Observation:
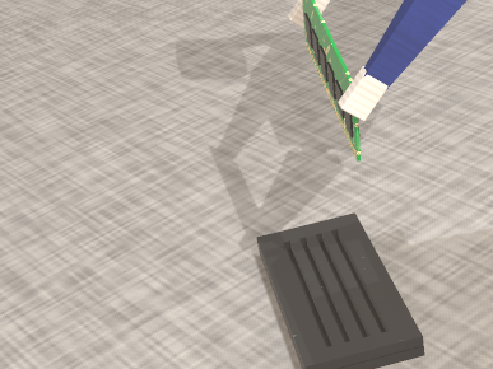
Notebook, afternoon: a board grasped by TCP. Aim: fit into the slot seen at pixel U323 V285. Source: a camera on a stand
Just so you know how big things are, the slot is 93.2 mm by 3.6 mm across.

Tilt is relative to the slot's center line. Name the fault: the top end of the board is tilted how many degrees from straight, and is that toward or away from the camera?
10 degrees toward the camera
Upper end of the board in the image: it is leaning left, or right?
right
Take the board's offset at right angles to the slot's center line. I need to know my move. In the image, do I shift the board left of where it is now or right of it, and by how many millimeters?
Left of it, 16.9 mm
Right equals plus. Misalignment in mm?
16.9 mm
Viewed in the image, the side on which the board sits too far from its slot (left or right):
Right
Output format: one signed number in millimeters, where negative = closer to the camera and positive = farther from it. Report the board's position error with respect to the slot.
3.1
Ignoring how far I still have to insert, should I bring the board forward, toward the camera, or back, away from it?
I should bring it forward.
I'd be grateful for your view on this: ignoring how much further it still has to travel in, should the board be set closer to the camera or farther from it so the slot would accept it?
closer
